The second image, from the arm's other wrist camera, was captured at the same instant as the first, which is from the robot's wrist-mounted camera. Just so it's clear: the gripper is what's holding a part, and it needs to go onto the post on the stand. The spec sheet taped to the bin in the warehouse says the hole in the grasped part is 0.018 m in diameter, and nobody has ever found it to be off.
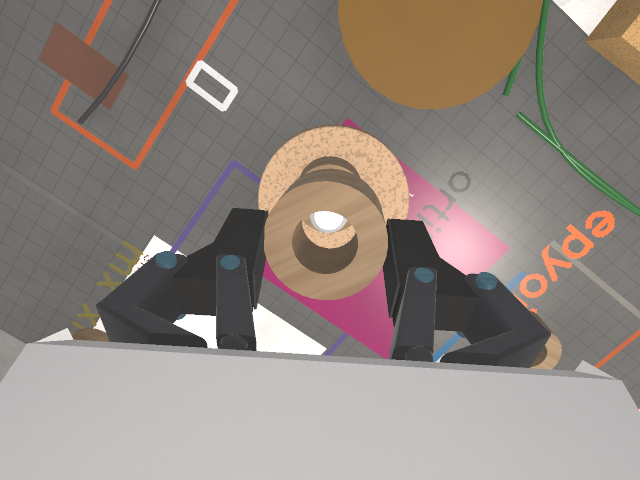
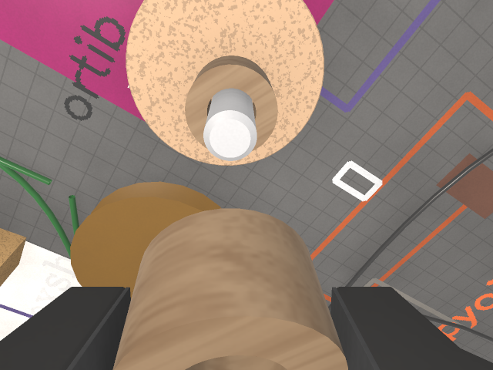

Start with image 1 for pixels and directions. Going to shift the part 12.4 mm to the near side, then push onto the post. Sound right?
Not yet. That move goes the wrong way. Tilt the part's rear end 3.2° right and 3.2° to the far side, pivoting on its leading end. Shift the part 12.4 mm to the far side. Then slide it straight on.
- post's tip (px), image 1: (328, 216)
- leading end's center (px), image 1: (329, 221)
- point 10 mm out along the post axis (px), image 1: (328, 224)
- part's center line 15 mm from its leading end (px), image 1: (326, 235)
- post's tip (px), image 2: (230, 139)
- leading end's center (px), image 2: (227, 276)
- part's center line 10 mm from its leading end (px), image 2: (229, 319)
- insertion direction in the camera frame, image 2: [-0.02, -0.48, 0.87]
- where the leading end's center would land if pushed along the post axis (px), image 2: (231, 176)
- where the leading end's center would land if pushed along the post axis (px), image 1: (330, 187)
